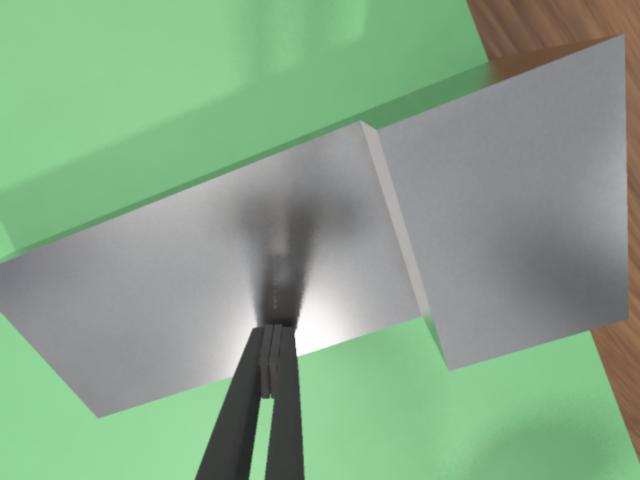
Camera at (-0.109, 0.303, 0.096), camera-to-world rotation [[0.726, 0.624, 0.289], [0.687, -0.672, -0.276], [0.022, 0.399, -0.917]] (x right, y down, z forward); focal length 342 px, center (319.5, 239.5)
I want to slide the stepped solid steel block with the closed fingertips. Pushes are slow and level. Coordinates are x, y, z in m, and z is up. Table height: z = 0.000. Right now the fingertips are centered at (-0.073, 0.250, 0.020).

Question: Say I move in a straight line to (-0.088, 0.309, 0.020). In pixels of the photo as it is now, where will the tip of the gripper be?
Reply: (397, 141)

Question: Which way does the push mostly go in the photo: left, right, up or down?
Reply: up

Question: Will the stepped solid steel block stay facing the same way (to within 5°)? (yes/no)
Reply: yes
